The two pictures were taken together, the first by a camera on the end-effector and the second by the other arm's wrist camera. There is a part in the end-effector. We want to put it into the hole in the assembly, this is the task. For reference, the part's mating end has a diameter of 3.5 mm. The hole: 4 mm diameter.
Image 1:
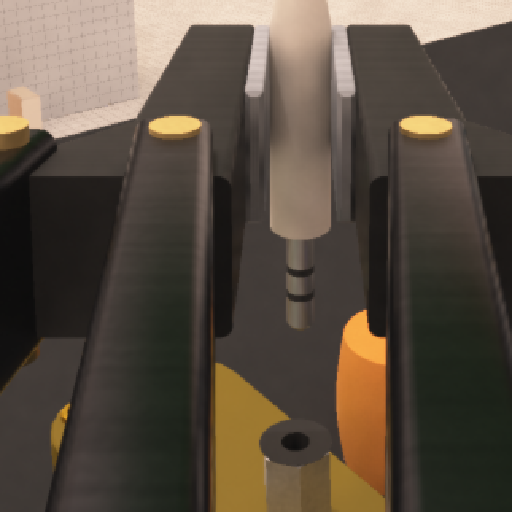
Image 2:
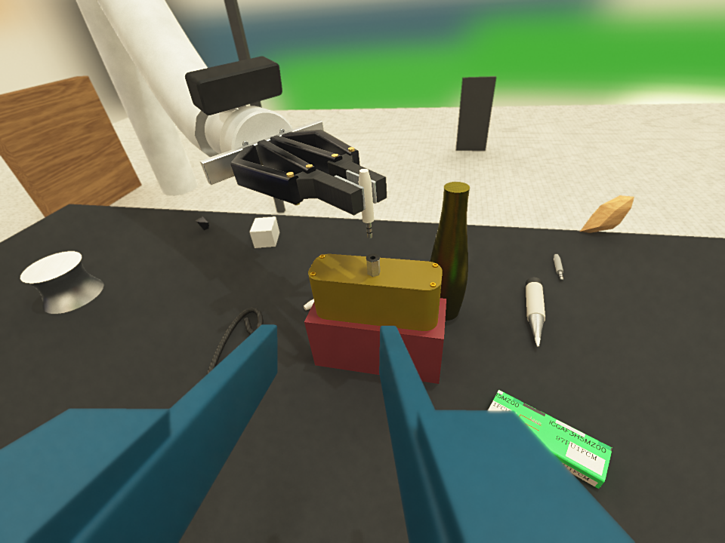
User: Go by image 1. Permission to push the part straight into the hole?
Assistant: Not yet. Move the part 1.2 mm to the left. Then push it straight in.
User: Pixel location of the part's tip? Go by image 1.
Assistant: (300, 324)
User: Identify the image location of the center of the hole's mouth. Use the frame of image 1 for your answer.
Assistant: (295, 441)
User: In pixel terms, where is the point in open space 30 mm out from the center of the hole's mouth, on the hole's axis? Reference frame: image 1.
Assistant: (288, 236)
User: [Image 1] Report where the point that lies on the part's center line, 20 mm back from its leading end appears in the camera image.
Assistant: (300, 182)
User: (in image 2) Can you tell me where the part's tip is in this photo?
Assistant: (369, 237)
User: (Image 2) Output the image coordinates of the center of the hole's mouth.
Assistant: (372, 257)
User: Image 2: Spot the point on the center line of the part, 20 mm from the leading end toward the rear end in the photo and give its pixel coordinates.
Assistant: (367, 211)
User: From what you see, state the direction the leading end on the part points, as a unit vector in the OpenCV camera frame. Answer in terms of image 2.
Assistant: [0.09, 0.76, 0.64]
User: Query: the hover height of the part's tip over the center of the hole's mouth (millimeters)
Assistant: 17.6
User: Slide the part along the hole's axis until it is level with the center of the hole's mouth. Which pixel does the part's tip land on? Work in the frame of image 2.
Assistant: (371, 258)
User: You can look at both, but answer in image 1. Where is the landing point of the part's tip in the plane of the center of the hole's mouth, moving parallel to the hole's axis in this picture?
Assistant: (304, 443)
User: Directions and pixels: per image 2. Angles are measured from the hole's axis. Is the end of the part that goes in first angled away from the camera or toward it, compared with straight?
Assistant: away
